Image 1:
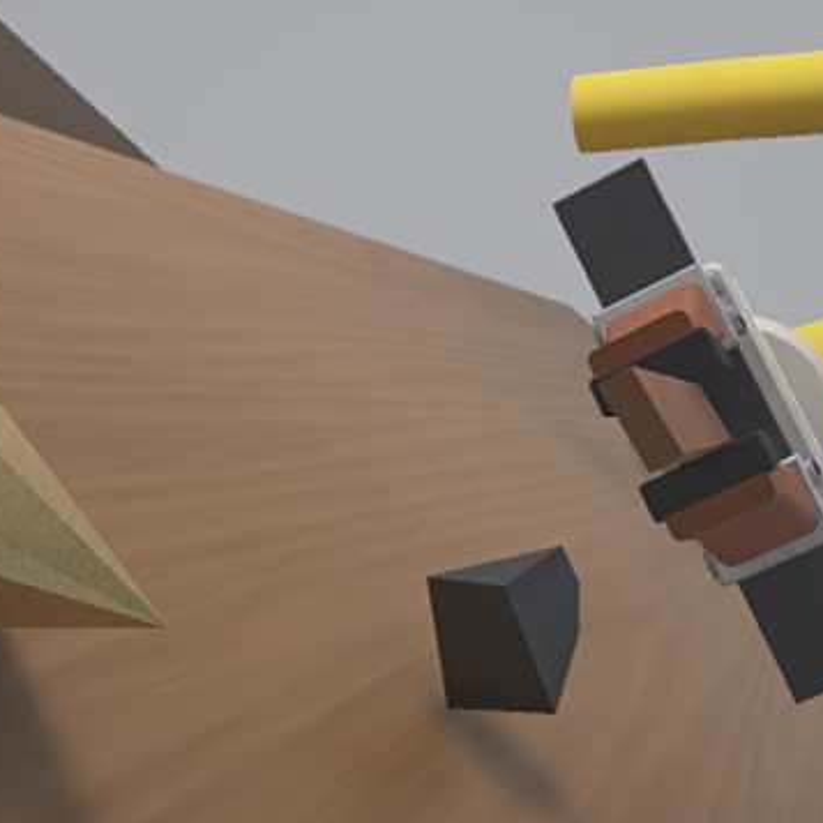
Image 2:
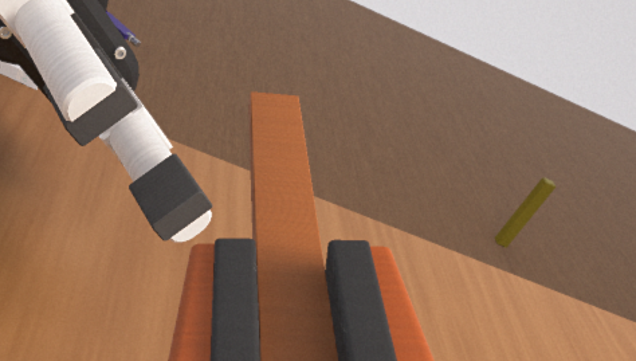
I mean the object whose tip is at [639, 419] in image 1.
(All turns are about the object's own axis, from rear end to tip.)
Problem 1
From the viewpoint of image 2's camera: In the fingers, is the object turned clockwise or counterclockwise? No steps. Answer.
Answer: Clockwise
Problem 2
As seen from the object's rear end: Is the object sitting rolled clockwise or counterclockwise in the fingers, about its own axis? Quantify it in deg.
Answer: Clockwise, 5 deg
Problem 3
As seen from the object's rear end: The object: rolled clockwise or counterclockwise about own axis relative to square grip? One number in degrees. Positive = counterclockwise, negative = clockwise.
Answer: -5
